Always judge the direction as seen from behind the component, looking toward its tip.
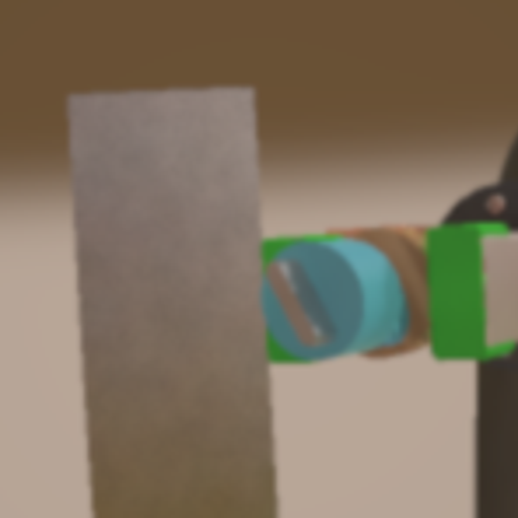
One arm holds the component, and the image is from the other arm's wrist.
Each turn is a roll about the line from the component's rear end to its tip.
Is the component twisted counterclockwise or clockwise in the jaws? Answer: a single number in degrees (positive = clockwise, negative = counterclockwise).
28

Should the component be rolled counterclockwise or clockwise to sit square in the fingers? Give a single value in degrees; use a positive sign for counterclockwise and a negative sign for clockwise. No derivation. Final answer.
28

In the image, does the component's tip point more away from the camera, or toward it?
Toward
